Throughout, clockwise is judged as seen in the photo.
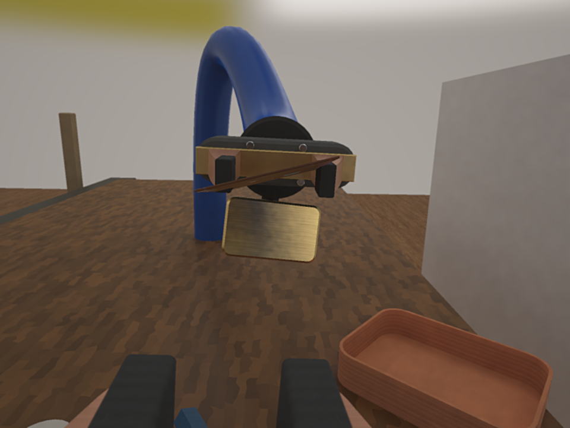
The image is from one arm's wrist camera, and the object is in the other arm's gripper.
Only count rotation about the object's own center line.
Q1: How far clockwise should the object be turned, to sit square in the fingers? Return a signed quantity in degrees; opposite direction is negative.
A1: 16

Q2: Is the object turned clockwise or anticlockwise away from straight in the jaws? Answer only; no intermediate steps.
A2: Anticlockwise
